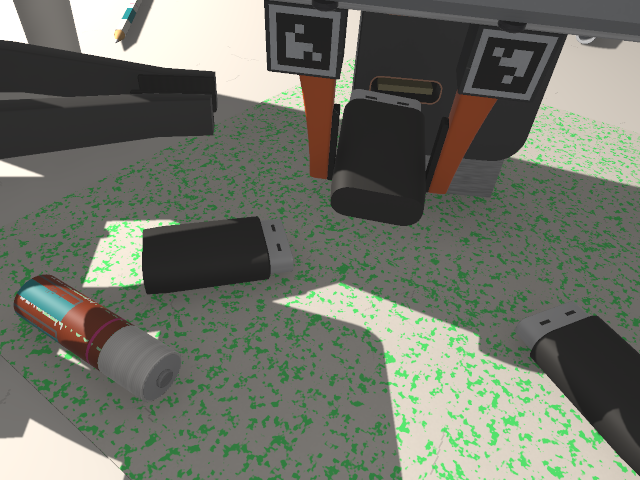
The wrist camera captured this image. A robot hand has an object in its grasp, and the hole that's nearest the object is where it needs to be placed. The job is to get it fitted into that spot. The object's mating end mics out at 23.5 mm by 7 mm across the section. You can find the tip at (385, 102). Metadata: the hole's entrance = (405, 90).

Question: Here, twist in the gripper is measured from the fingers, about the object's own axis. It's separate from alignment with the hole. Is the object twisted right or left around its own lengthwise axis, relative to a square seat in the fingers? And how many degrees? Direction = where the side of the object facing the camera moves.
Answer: Right, 4°

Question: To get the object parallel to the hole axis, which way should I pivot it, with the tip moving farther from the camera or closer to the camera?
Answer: Farther

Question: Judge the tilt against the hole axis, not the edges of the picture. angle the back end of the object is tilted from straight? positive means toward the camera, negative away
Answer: -10°

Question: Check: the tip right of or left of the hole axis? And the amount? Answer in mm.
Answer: Left, 7 mm

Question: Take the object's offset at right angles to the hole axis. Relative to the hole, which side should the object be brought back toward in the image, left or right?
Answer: Right

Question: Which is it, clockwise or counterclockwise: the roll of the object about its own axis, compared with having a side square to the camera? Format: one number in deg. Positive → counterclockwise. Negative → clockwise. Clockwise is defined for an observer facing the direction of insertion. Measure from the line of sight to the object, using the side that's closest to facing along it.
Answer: -9

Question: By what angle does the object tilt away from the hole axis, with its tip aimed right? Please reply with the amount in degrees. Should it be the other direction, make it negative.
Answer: 6

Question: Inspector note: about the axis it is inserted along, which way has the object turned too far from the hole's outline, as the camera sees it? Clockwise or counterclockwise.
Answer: clockwise

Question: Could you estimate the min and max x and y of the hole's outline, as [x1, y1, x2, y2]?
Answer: [370, 77, 440, 102]

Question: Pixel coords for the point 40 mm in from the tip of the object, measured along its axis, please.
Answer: (378, 188)

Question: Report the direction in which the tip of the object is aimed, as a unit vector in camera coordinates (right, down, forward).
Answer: [0.13, -0.78, 0.61]

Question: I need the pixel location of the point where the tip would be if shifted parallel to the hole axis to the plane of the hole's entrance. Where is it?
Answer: (384, 90)
